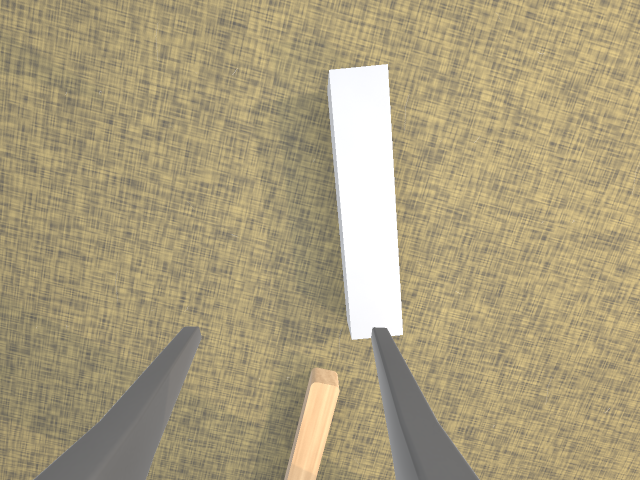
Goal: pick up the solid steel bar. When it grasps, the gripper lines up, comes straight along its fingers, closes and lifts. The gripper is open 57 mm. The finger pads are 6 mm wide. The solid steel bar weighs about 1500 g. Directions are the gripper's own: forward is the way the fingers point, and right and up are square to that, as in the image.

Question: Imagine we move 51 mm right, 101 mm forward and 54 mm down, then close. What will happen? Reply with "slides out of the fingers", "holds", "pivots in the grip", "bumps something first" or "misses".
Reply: pivots in the grip
